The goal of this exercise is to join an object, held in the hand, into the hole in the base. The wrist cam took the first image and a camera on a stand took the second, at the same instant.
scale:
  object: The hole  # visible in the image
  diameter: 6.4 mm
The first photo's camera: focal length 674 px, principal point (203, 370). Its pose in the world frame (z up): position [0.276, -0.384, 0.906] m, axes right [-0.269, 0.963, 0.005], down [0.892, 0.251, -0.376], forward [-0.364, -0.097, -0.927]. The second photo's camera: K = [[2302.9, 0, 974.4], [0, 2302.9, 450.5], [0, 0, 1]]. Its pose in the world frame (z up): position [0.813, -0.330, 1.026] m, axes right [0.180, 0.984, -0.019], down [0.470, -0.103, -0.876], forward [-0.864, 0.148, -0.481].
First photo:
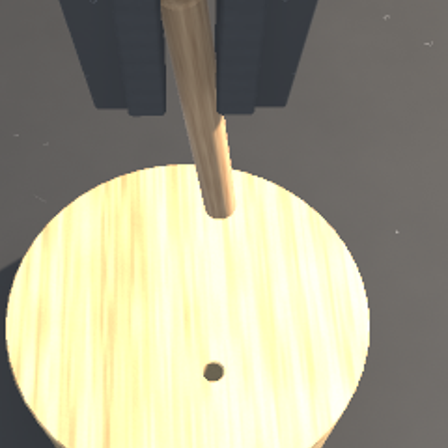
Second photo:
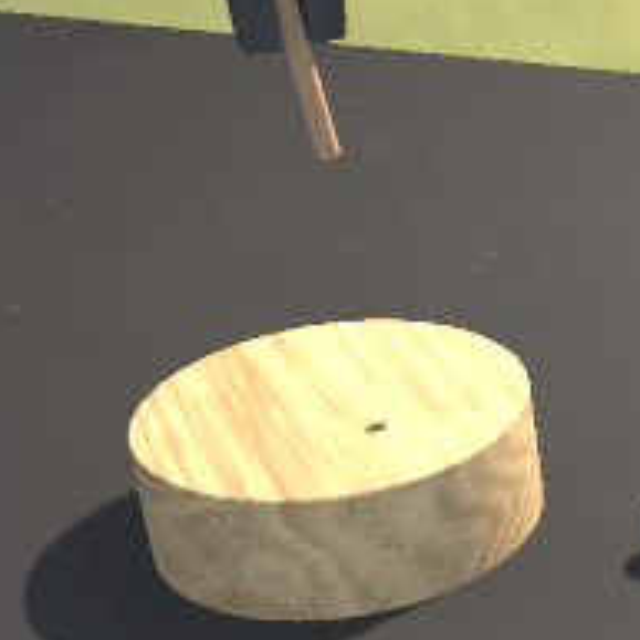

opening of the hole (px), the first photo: (212, 371)
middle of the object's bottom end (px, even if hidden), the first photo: (220, 206)
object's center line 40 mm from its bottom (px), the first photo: (192, 52)
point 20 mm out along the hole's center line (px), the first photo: (213, 344)
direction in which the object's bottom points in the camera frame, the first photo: [0.12, 0.29, 0.95]
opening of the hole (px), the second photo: (374, 427)
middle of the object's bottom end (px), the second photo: (329, 155)
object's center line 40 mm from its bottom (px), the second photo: (290, 22)
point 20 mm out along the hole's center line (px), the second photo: (363, 365)
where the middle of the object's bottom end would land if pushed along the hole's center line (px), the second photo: (374, 427)
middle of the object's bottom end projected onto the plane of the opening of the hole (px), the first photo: (212, 371)
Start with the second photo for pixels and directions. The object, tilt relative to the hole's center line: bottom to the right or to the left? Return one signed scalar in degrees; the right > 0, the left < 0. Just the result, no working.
6
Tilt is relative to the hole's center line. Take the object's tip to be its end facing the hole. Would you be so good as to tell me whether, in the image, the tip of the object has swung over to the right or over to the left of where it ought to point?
It has swung 6° over to the right.
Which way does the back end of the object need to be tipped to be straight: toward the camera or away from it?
The back end needs to be tipped away from the camera.
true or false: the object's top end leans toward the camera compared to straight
true
